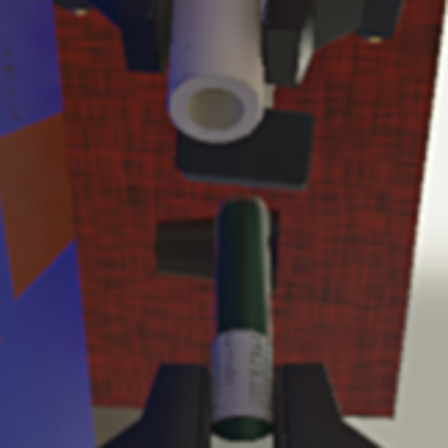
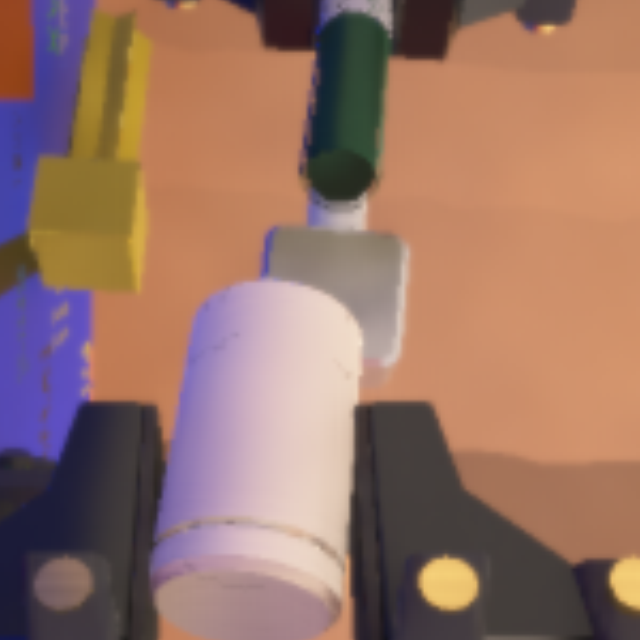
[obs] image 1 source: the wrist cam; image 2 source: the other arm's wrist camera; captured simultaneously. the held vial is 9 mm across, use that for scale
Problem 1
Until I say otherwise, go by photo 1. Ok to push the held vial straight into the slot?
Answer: Not yet. Swing the held vial's rear end 7 deg farther from the camera, pivoting on its tip. Move the held vial 4.7 mm left and 1.7 mm closer to the camera. Then guide it straight in.
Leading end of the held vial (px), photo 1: [241, 210]
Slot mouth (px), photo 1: [215, 110]
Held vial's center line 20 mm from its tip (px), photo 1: [241, 307]
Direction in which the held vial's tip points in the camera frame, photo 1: [-0.02, -0.87, 0.49]
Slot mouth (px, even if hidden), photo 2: [277, 335]
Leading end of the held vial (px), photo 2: [339, 181]
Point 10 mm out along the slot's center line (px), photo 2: [286, 260]
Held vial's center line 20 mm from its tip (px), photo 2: [349, 79]
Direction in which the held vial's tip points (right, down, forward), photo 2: [-0.11, 0.77, -0.63]
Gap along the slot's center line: 20.3 mm
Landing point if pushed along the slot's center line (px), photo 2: [325, 327]
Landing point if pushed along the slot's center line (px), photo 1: [241, 117]
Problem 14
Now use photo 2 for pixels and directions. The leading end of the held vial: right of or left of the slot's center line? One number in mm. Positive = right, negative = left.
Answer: 4.6
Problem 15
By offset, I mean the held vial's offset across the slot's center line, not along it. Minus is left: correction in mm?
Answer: -4.6 mm
